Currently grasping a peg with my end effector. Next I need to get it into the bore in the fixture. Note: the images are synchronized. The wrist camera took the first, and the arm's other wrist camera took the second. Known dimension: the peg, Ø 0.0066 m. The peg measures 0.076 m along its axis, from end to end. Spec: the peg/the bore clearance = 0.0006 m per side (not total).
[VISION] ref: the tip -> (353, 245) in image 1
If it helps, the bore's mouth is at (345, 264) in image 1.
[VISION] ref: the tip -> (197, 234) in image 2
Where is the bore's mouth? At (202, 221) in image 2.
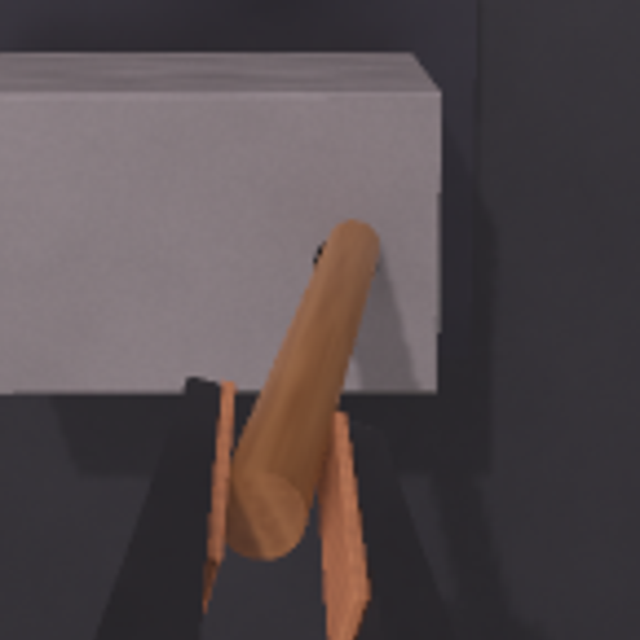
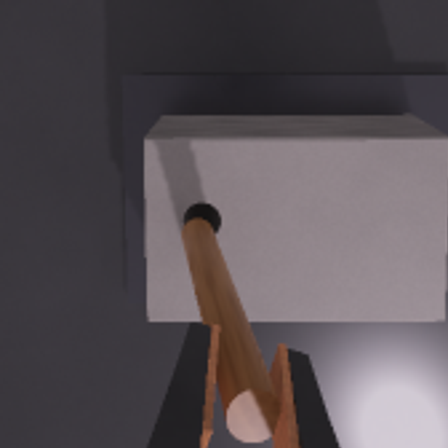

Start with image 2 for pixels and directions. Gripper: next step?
Swing the peg's tail end 8 degrees left, pivoting on its tip. Move the peg 1.0 mm right and 2.6 mm up in the image. Then slide it straight in.
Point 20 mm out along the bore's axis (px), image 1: (354, 315)
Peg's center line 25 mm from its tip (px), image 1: (333, 303)
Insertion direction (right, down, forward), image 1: [0.00, -0.16, 0.99]
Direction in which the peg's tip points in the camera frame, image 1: [0.14, -0.14, 0.98]
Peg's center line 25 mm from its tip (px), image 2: (209, 273)
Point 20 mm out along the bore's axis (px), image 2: (196, 248)
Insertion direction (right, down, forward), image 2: [0.00, -0.16, 0.99]
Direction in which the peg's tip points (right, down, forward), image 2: [-0.14, -0.17, 0.97]
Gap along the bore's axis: 0.6 mm
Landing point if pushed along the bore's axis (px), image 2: (197, 233)
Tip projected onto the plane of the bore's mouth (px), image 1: (353, 244)
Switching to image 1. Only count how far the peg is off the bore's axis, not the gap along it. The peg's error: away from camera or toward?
Toward the camera.
